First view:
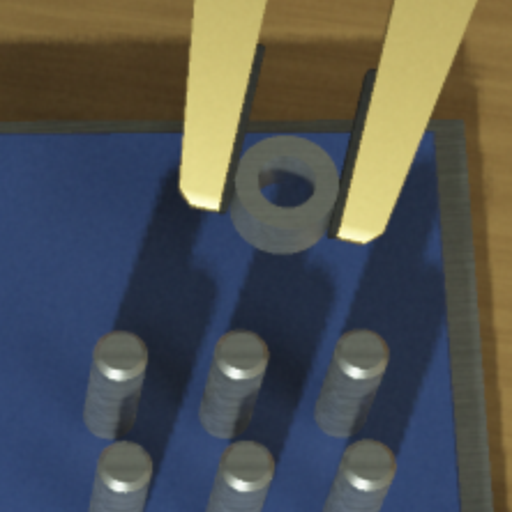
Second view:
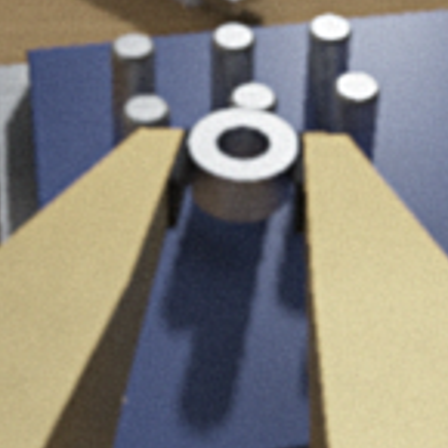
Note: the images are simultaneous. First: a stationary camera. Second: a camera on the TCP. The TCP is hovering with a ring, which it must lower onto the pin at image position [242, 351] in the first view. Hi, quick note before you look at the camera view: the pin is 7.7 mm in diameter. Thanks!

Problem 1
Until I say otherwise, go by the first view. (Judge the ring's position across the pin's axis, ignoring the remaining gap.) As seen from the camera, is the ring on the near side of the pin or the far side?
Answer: far
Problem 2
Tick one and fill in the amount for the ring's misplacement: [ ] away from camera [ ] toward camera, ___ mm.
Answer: Away from camera, 23 mm
